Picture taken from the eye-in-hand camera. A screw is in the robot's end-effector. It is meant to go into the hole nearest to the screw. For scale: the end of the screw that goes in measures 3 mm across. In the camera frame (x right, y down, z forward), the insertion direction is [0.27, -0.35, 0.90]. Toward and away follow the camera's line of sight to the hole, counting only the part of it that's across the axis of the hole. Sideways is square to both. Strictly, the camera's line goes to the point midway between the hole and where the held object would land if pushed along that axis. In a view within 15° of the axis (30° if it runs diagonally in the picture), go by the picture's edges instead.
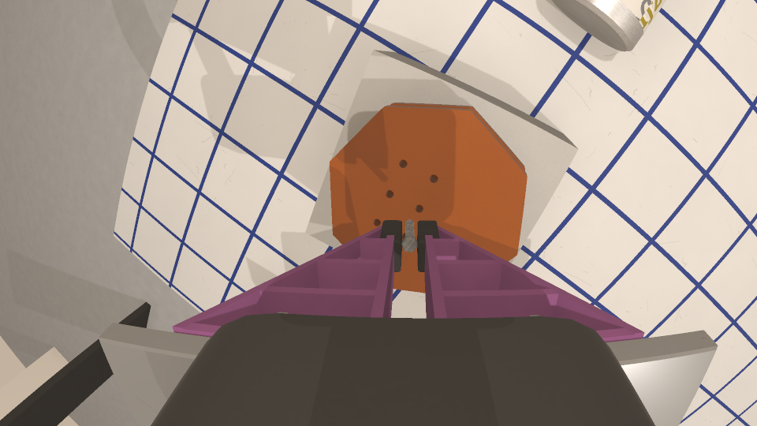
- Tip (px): [409, 223]
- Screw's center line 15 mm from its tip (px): [409, 239]
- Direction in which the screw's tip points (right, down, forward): [0.07, -0.33, 0.94]
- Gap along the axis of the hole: 18 mm
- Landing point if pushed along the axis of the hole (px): [419, 206]
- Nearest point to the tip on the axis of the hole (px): [410, 226]
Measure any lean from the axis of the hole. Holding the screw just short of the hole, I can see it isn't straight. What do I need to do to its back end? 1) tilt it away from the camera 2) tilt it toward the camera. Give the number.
1
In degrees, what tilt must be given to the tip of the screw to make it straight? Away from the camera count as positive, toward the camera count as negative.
-6°
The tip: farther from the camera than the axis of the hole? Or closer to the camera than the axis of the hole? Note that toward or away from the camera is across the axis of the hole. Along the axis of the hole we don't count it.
Closer
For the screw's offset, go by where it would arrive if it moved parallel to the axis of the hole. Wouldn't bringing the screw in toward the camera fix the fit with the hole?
No
